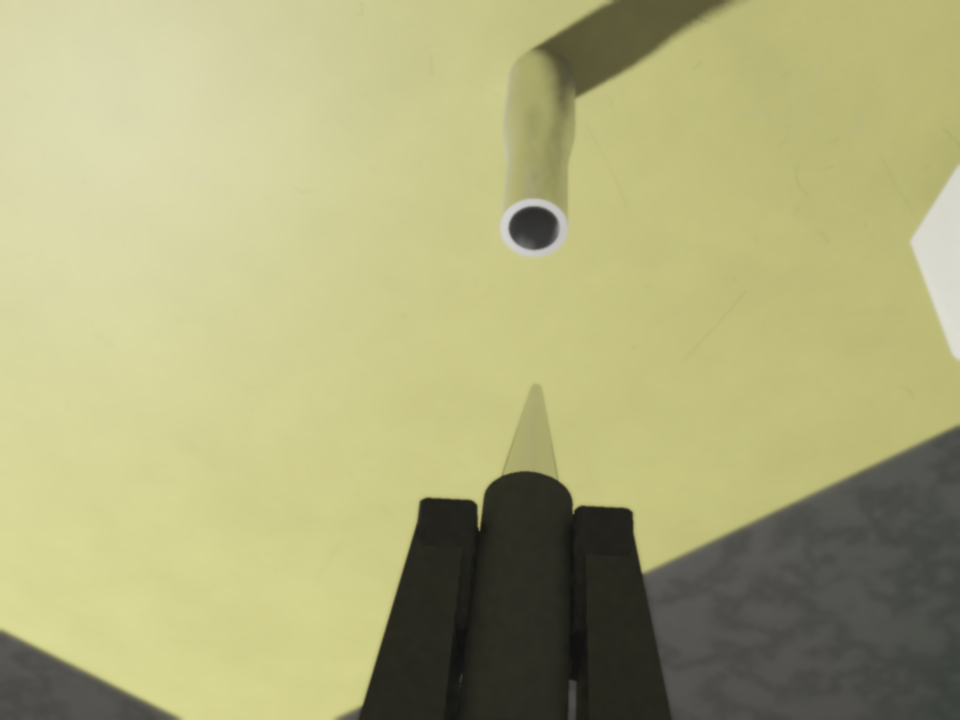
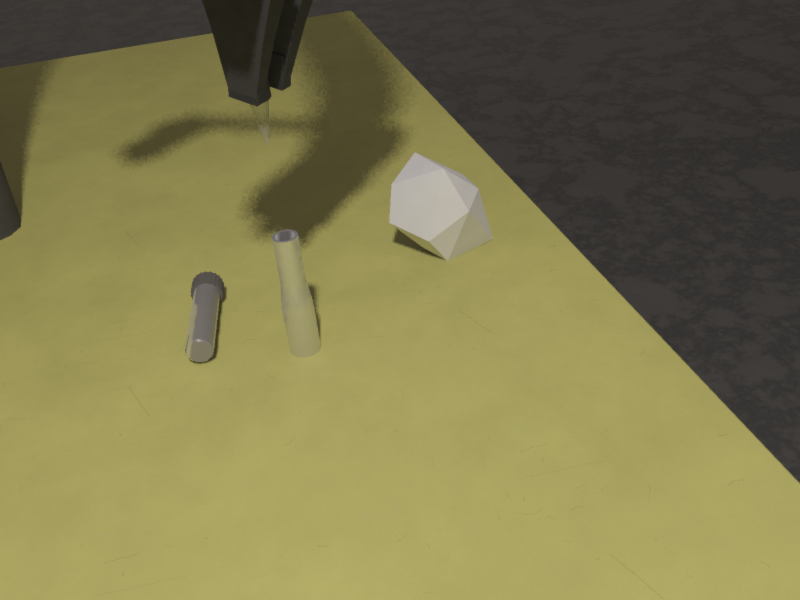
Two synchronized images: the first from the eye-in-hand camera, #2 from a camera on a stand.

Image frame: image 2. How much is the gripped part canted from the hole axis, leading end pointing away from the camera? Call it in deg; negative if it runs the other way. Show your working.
Leading end at (267, 144)
20 mm back along its center line: (260, 108)
If it were straight, that would be at (260, 107)
The difference has a component of 0.3 px toward the camera
At about 0.68 px/mm, that's 0.3 / 0.68 = 0.4 mm
Its back end leans asin(0.4 / 20) = 1° that way, so its leading end points away from the camera
Answer: +1
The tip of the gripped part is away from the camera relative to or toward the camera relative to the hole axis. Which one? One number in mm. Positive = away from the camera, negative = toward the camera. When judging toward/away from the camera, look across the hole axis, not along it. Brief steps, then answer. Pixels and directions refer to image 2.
Image 2: leading end at (267, 144), hole at (284, 235)
Image 1: leading end at (536, 388), hole at (534, 228)
Let g be the gap along the axis, d the offset away from image 2's camera, and s the offset to the right in image 2
s ≈ -0.2 mm
In image 2 it looks 48.8 mm out along the axis: 0.88 g + 0.47 d = 48.8
In image 1 it looks 27.0 mm out along the axis: 0.53 g - 0.54 d + 0.66 s = 27.0
Solving: g = 54.0 mm, d = 2.7 mm
Answer: +2.7
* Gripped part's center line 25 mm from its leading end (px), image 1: (528, 498)
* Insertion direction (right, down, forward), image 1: [0.07, -0.65, 0.76]
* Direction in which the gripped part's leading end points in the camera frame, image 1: [0.09, -0.65, 0.76]
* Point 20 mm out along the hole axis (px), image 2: (278, 204)
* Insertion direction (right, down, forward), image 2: [0.09, 0.83, 0.56]
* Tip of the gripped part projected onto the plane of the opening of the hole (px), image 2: (284, 234)
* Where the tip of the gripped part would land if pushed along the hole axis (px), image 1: (542, 222)
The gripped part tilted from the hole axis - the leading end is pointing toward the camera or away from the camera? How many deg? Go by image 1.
0 degrees
